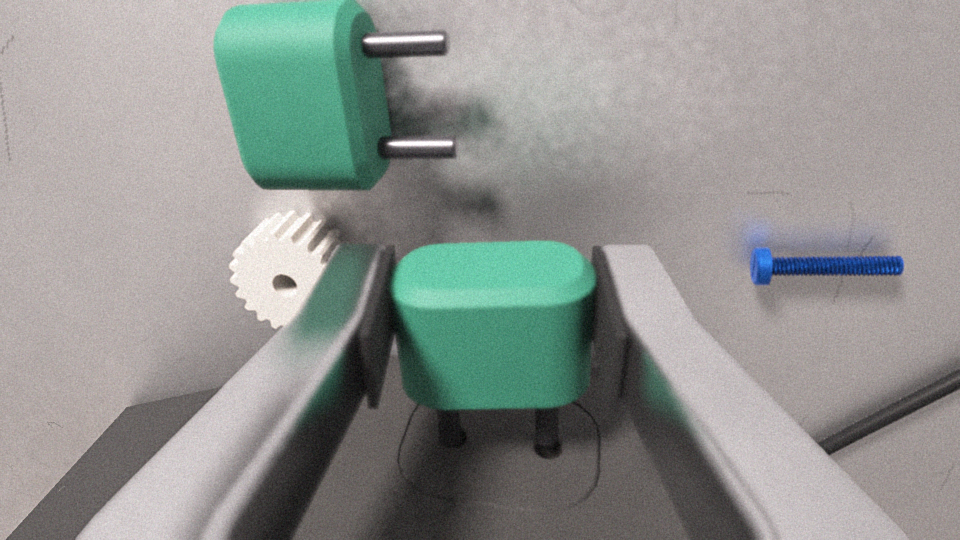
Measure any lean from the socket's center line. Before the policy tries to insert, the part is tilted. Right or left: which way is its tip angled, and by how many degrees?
Right, 2.3 degrees
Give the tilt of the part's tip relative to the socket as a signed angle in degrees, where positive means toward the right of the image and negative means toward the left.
+2.3°
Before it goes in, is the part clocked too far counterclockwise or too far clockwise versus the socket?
counterclockwise
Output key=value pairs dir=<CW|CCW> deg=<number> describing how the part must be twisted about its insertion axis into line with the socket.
dir=CW deg=8.4
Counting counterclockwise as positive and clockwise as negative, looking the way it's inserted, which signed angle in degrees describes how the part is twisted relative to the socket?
8.4°
